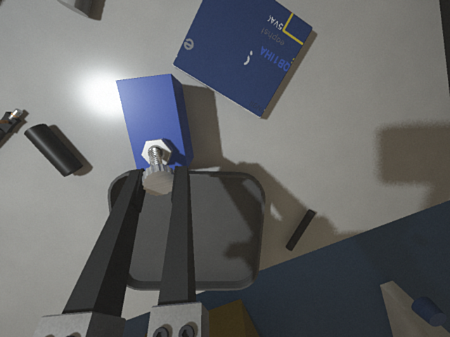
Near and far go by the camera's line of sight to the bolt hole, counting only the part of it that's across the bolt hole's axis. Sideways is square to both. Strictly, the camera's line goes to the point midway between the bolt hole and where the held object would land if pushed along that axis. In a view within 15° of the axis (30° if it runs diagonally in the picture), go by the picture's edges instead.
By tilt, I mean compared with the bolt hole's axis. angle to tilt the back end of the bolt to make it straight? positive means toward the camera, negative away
-6°

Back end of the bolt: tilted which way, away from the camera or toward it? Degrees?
Toward the camera, 6°

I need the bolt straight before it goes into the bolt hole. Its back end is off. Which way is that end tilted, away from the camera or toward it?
Toward the camera.

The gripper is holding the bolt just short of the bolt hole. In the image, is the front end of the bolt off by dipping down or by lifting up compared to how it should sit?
up

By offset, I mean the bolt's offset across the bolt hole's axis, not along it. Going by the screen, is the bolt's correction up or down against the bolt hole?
The correction is down on the screen.
